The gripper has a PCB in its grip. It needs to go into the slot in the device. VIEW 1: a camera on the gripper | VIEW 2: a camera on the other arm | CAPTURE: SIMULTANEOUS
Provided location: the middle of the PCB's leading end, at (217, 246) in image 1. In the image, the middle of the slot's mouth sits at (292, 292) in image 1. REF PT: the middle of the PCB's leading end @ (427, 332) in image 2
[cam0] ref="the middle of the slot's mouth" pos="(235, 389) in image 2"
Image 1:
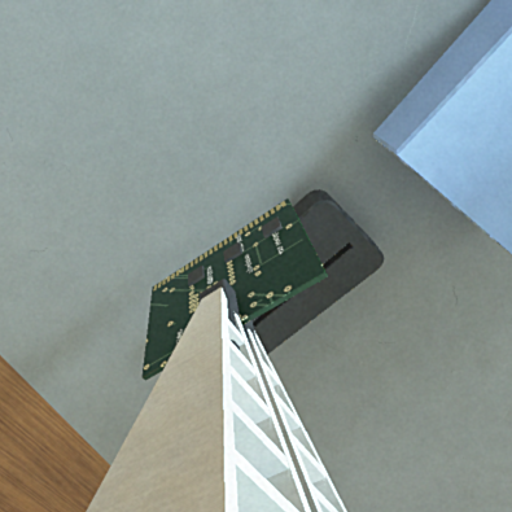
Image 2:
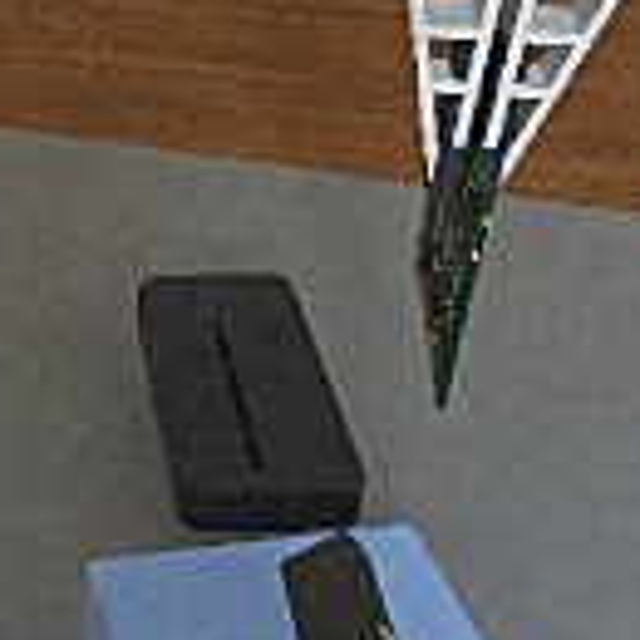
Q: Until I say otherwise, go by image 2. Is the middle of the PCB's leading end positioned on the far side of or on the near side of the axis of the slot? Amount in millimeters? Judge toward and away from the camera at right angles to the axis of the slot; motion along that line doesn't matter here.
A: far side, 14.8 mm

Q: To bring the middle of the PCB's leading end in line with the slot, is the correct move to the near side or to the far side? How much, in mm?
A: near side, 14.8 mm

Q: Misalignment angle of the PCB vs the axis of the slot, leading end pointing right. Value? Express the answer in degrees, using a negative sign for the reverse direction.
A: 0.1

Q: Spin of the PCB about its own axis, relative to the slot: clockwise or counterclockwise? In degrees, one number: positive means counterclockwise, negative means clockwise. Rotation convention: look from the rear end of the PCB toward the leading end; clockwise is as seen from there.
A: -11.2

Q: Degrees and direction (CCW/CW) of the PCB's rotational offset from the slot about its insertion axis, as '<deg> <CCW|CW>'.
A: 11.2 CW
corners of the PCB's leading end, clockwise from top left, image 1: (154, 285), (285, 199), (287, 203), (156, 288)
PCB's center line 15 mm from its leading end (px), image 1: (219, 267)
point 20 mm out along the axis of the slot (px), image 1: (303, 321)
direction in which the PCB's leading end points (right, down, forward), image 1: [0.00, -0.56, 0.83]
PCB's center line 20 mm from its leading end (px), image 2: (444, 255)
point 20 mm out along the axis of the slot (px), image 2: (245, 317)
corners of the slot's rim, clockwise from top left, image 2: (211, 320), (220, 319), (264, 470), (253, 470)
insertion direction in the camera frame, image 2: [0.00, 0.81, 0.58]
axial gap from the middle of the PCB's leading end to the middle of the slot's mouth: 13.9 mm
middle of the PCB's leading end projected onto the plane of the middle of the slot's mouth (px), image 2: (416, 382)
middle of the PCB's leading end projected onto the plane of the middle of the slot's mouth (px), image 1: (215, 229)

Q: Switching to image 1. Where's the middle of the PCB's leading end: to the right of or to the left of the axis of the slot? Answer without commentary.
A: left
